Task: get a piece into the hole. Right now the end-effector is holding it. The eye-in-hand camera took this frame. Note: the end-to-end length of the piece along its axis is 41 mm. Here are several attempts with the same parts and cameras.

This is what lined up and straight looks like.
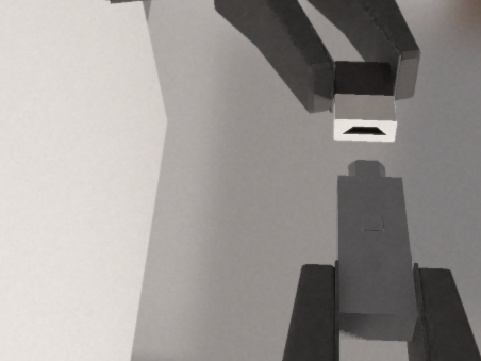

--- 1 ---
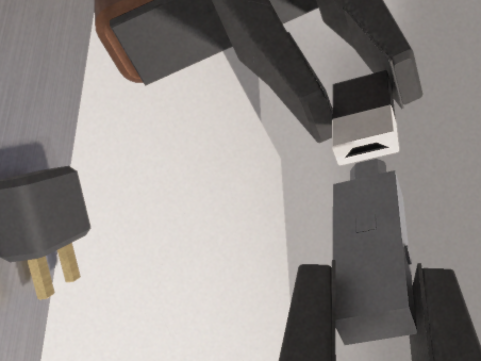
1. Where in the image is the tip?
(366, 162)
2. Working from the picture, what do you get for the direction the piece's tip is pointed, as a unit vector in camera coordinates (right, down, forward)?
[0.02, -0.72, 0.69]

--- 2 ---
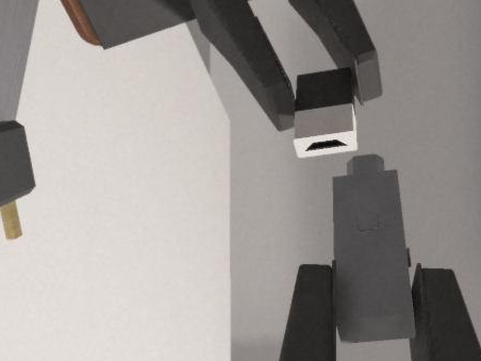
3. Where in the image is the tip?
(364, 157)
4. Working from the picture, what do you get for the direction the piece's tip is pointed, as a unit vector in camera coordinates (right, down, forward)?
[0.01, -0.75, 0.66]

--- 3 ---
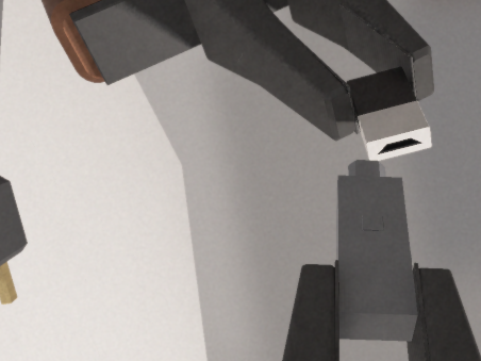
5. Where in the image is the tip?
(366, 162)
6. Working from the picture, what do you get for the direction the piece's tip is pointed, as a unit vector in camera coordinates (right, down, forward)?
[0.02, -0.72, 0.69]

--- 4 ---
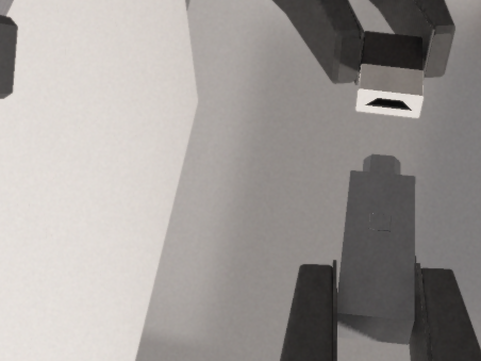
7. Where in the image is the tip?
(382, 156)
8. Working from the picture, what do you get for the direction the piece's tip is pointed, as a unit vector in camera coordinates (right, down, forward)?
[0.11, -0.75, 0.65]

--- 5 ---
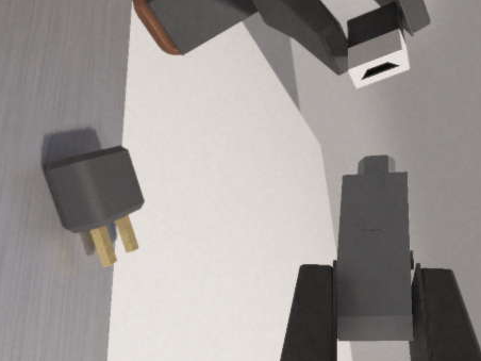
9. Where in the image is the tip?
(376, 157)
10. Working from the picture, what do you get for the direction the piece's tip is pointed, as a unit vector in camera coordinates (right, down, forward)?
[0.07, -0.75, 0.66]

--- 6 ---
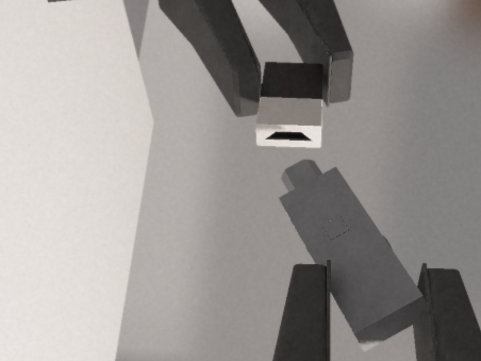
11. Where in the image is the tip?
(295, 165)
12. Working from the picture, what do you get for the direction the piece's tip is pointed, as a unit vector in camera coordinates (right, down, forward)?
[-0.40, -0.69, 0.60]
